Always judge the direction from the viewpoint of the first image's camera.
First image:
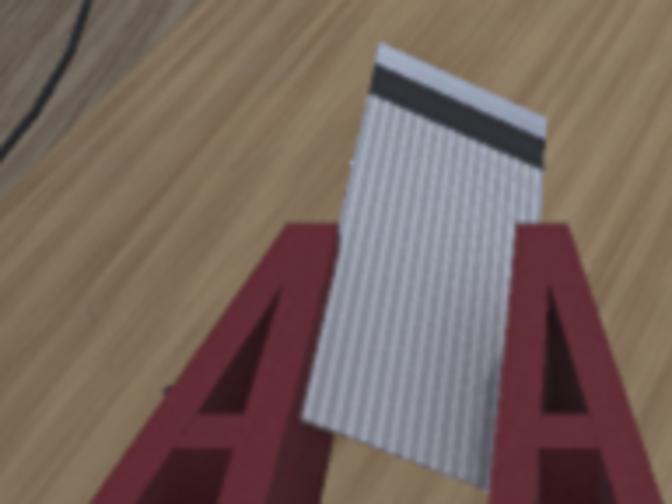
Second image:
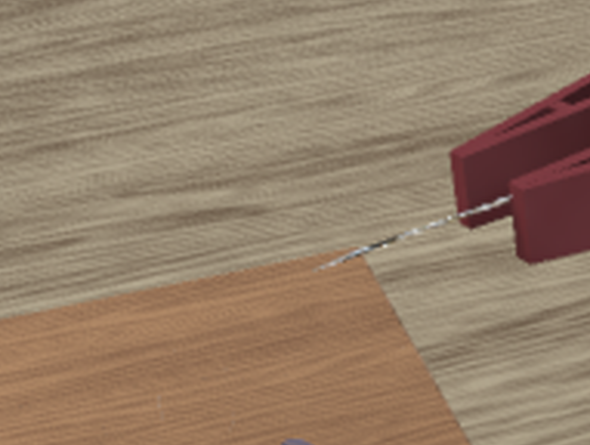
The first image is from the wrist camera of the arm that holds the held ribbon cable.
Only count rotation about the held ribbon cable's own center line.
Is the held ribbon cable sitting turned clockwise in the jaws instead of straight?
Yes
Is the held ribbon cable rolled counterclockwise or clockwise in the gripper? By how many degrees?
Clockwise, 30°
